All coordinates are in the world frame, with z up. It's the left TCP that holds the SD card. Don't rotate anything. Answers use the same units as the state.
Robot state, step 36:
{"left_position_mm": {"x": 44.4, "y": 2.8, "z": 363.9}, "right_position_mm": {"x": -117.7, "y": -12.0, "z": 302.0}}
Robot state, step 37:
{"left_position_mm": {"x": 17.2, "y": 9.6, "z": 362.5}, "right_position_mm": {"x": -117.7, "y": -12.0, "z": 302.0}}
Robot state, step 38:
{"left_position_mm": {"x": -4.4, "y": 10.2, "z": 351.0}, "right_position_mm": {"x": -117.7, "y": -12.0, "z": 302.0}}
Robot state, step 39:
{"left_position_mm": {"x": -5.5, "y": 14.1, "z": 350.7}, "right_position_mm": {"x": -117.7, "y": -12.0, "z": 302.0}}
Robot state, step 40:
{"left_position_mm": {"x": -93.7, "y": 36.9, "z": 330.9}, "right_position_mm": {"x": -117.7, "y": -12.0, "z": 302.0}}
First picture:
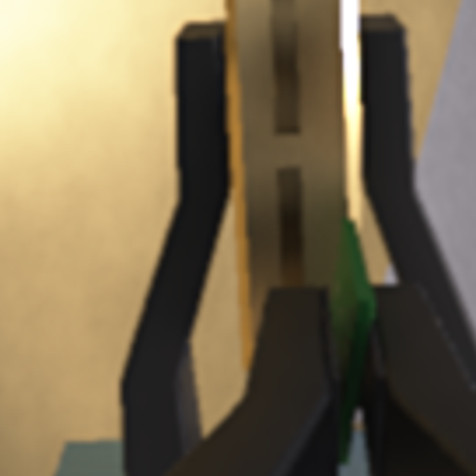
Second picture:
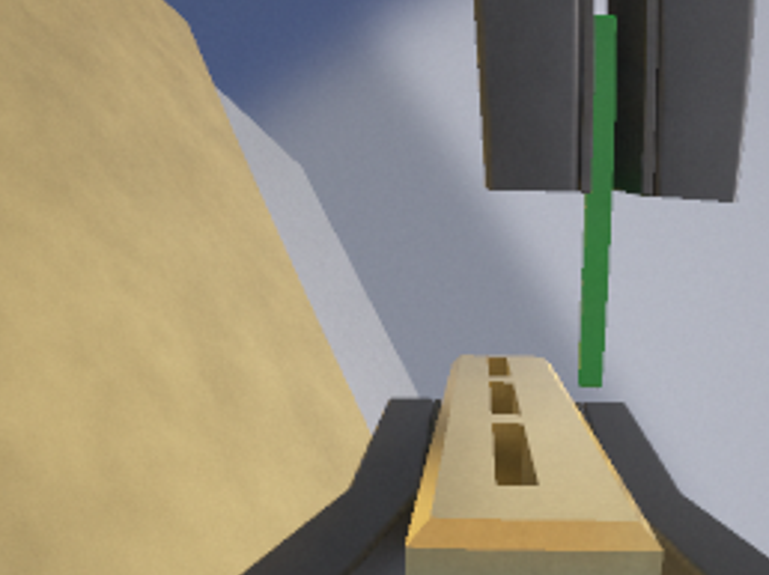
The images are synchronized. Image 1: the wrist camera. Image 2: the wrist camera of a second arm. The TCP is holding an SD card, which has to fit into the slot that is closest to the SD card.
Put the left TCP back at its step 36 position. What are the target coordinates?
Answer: {"x": 44.4, "y": 2.8, "z": 363.9}
